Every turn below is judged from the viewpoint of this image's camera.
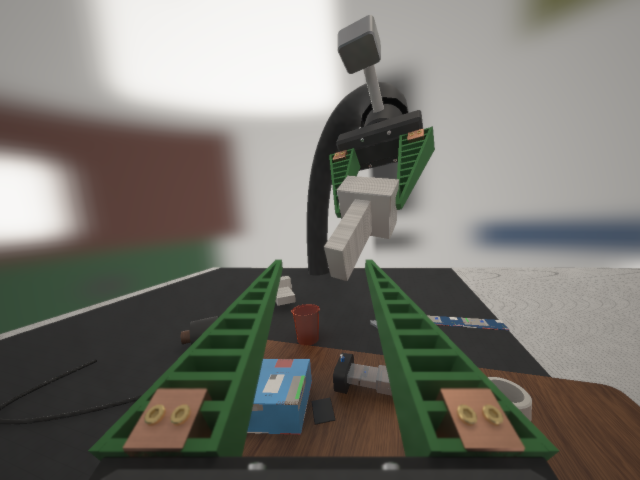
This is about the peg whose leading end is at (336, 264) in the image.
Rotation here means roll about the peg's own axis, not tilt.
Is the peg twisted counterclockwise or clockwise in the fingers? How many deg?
Clockwise, 12 deg
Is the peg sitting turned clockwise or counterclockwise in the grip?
Clockwise
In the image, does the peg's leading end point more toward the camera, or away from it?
Toward
